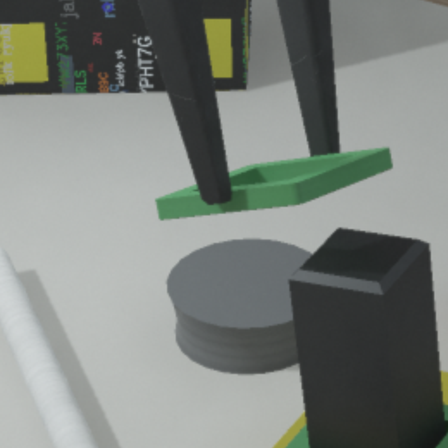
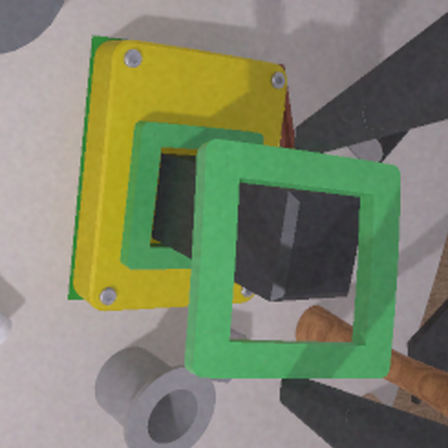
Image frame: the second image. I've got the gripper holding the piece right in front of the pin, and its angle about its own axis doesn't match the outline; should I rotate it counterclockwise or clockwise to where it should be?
Rotate it 3° counterclockwise.

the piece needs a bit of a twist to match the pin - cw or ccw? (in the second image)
ccw

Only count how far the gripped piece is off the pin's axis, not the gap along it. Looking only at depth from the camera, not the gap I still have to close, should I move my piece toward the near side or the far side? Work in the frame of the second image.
Toward the far side.

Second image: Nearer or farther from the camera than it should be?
nearer

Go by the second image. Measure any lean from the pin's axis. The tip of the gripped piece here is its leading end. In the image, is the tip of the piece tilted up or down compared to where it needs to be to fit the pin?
down

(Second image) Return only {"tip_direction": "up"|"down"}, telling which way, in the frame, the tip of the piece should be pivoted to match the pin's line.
{"tip_direction": "up"}

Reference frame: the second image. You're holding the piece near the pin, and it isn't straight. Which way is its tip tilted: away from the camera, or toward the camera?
away

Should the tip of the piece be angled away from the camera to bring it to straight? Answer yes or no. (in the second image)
no

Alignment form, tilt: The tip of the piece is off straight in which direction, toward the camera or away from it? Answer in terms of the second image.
The tip is off straight by 18° away from the camera.
